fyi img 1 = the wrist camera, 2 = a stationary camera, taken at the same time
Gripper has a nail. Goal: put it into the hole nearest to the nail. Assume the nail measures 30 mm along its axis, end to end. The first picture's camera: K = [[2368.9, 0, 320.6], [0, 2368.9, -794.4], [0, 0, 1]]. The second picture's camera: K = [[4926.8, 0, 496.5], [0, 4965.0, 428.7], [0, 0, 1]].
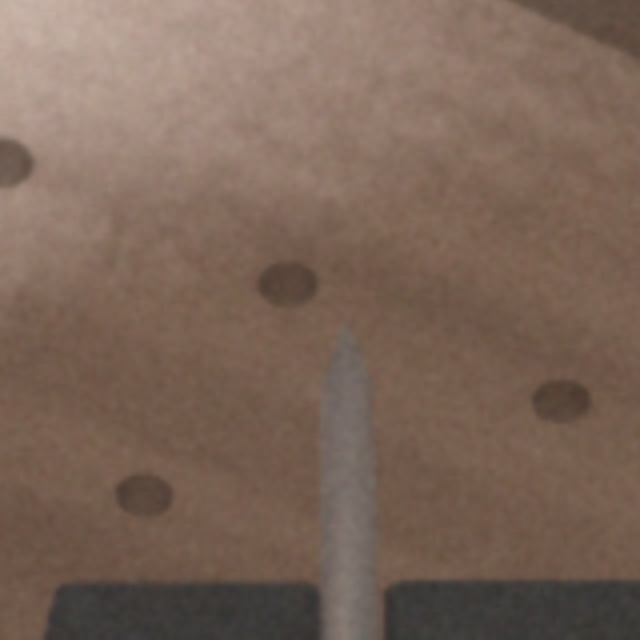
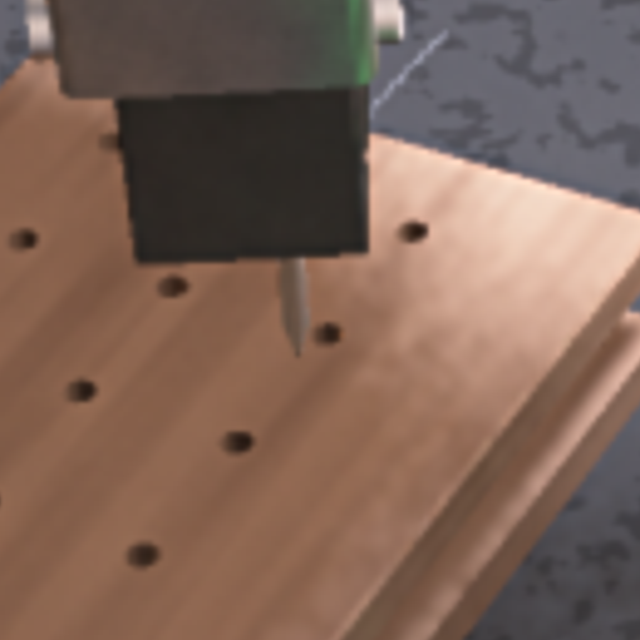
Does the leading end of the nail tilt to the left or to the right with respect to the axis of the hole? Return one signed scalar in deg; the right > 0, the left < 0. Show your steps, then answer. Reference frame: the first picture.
Leading end at (346, 326)
10 mm back along its center line: (350, 533)
If it were straight, that would be at (348, 535)
The difference has a component of 1.5 px to the right
At about 26.73 px/mm, that's 1.5 / 26.73 = 0.1 mm
Its back end leans asin(0.1 / 10) = 1° that way, so its leading end points to the left
=> -1

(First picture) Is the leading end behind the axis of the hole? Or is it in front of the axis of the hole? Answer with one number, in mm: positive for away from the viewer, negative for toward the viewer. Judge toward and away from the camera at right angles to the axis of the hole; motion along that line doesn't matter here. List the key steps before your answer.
The first picture: leading end at (346, 326), hole at (288, 285)
The second picture: leading end at (298, 355), hole at (326, 334)
Let g be the gap along the axis, d the offset away from the first picture's camera, and s the offset to the right in the first picture
s ≈ 2.4 mm
In the first picture it looks 1.5 mm out along the axis: 0.7 g + 0.72 d - 0.01 s = 1.5
In the second picture it looks -2.2 mm across the axis (right is positive): -1.0 d - 0.07 s = -2.2
Solving: g = 0.1 mm, d = 2.0 mm
=> 2.0

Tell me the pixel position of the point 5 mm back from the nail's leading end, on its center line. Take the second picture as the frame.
(294, 301)

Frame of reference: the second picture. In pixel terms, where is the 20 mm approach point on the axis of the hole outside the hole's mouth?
(307, 113)

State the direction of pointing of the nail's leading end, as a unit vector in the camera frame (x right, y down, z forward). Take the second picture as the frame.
[0.03, 0.75, 0.66]

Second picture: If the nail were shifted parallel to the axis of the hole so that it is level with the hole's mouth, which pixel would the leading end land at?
(298, 357)

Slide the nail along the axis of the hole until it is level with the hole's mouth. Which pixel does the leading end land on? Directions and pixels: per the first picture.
(346, 323)

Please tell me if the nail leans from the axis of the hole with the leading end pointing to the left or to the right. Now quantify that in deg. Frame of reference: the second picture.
1 deg left
